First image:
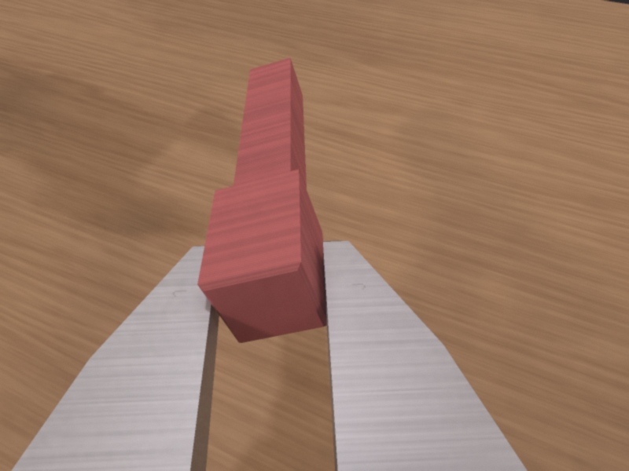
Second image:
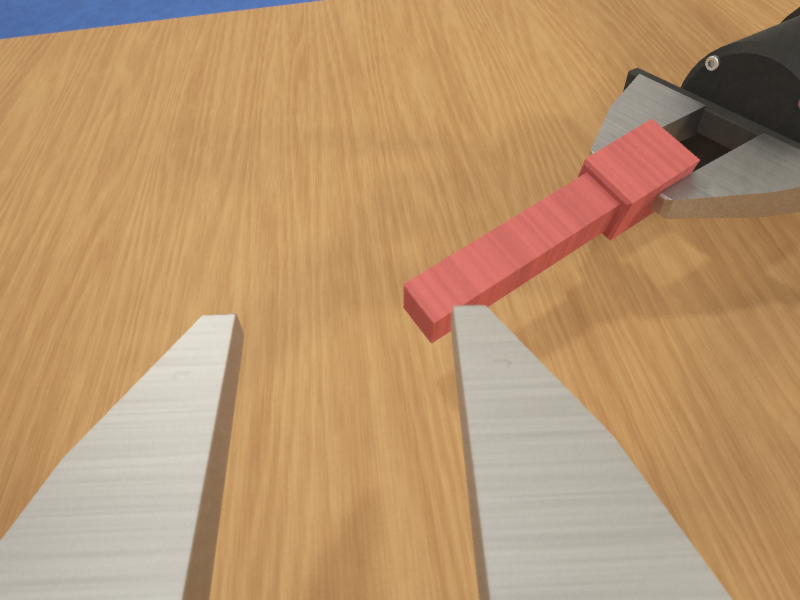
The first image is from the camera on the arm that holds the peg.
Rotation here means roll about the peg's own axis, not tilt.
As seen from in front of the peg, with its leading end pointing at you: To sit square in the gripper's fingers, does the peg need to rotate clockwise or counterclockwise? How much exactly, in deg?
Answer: 15° counterclockwise

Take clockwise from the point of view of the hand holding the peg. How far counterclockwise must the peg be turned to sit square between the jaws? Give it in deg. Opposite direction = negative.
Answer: -15

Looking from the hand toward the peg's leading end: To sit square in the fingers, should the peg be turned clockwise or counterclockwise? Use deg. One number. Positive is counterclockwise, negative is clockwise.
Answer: -15

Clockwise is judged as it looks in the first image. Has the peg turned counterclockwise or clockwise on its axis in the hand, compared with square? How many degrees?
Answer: 15° counterclockwise
